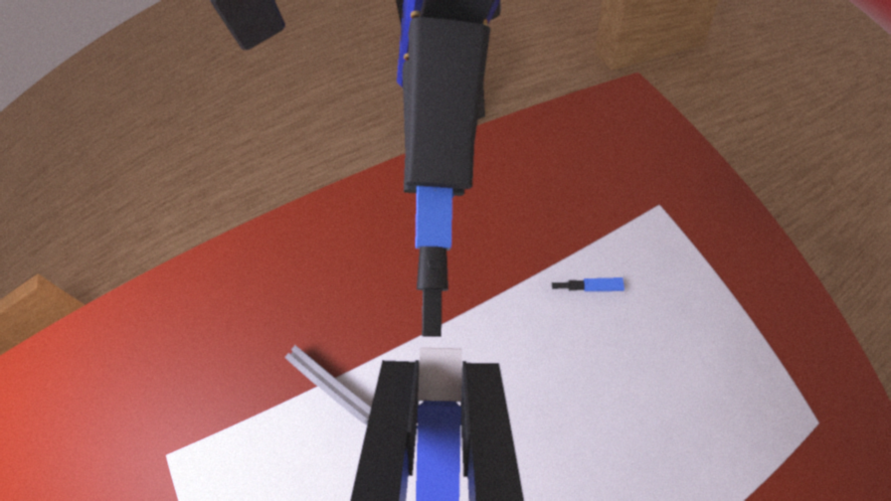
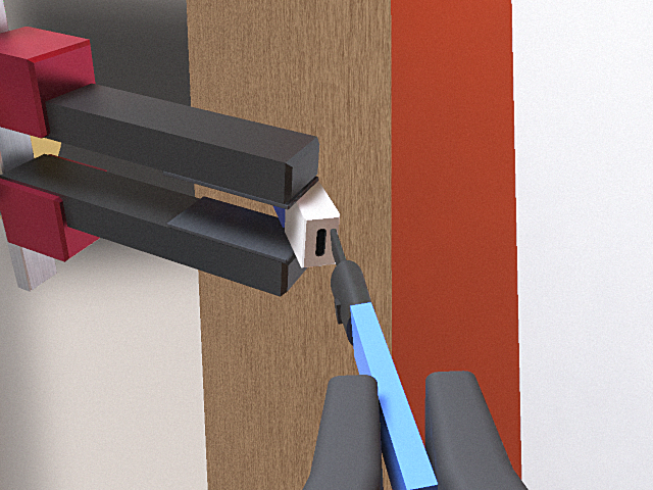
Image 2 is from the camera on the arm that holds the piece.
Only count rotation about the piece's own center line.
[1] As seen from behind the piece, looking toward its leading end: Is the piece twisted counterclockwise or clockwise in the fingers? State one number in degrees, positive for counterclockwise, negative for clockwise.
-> 0
